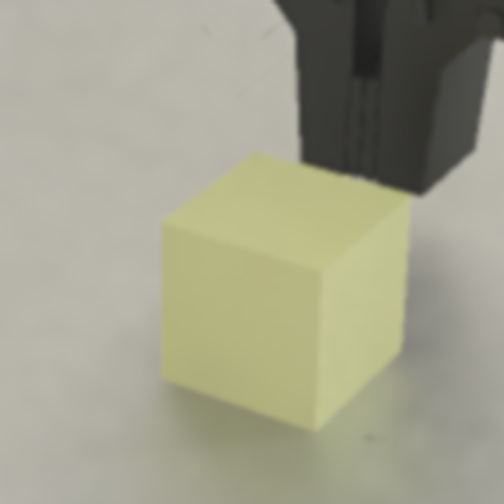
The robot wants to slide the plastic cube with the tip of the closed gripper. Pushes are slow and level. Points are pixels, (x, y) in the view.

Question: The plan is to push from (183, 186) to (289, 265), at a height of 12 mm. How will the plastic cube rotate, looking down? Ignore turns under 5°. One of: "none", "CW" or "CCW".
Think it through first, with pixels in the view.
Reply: In the view, it goes mostly right.
The center of mass is at (284, 288). Projected to the push's height, it's at (284, 299).
The push's line passes above the center of mass.
Pushing right, above the center of mass, turns it clockwise.
Answer: CW
